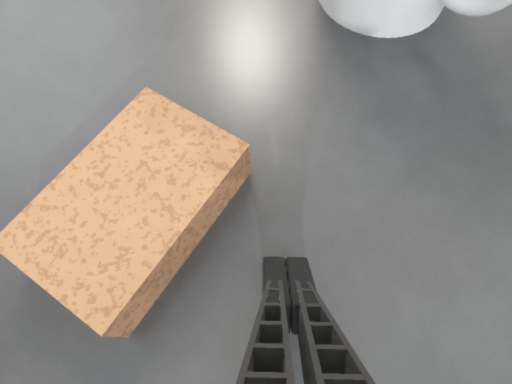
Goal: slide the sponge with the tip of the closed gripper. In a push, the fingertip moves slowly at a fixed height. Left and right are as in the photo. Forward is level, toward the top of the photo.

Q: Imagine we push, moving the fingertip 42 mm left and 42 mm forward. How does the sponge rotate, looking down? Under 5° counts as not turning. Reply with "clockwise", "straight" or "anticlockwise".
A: anticlockwise

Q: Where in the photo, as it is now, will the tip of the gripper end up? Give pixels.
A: [196, 182]

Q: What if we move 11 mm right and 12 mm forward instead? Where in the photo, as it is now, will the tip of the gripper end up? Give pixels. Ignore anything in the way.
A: [308, 241]

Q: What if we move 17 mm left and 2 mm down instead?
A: [246, 270]

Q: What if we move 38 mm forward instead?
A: [282, 189]
